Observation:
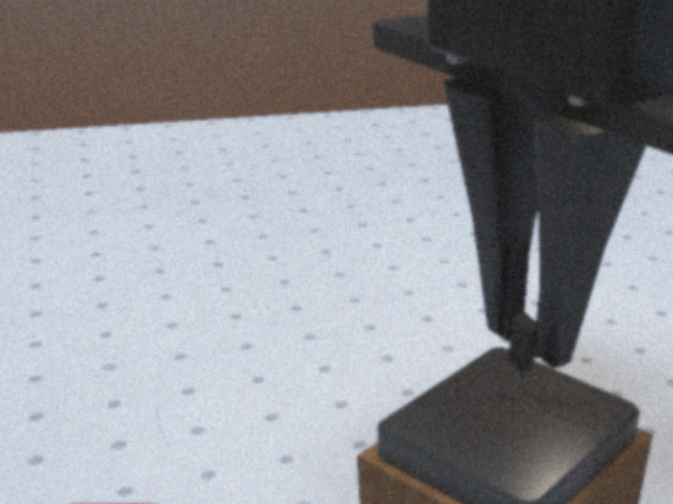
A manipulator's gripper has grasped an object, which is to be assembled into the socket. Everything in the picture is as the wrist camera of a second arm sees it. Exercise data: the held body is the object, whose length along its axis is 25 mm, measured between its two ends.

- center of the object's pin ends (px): (516, 381)
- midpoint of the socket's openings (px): (508, 397)
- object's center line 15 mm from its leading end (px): (522, 345)
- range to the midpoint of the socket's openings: 22.7 cm
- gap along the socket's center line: 3.2 mm
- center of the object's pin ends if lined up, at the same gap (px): (509, 387)
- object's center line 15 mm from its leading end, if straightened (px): (520, 331)
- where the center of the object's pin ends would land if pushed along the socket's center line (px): (515, 391)

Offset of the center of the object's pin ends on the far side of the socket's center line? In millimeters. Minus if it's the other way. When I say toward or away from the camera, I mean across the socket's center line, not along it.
+3.1

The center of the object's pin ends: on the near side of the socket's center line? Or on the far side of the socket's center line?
far side

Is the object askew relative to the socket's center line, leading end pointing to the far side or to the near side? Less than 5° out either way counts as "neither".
far side

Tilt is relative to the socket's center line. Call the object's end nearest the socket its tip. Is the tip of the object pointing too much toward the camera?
No

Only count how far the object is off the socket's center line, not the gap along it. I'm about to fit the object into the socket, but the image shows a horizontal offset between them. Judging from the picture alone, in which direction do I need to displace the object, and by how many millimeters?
Left, 1.7 mm.

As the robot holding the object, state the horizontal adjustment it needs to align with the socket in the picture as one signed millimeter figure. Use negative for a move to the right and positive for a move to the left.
+1.7 mm

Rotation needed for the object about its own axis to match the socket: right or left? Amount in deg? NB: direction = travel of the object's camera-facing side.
Hard to tell from this view: probably between 39° left and 20° right. A closer look or another angle would help.
